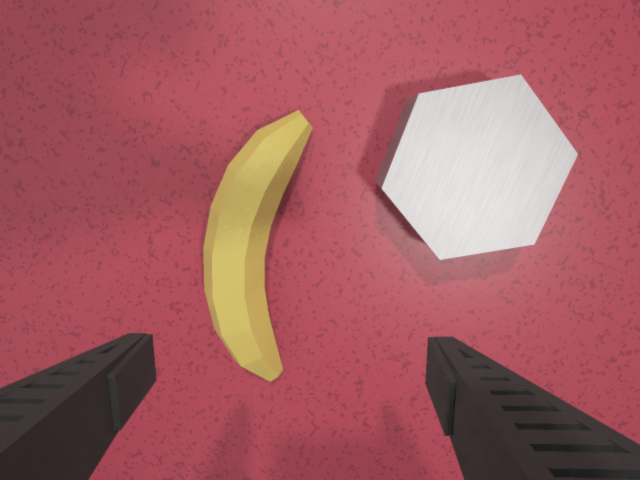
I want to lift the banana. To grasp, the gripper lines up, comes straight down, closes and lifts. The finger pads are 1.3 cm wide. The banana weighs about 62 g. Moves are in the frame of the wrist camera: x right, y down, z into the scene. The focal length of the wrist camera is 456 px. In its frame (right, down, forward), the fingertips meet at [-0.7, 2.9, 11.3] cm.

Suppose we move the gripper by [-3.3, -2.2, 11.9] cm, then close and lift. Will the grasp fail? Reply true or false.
false

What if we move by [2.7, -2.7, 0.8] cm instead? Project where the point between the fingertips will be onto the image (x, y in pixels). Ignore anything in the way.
[392, 250]

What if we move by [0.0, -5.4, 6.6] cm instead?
[300, 177]

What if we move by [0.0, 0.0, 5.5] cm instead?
[299, 319]

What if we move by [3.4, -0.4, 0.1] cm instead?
[427, 341]
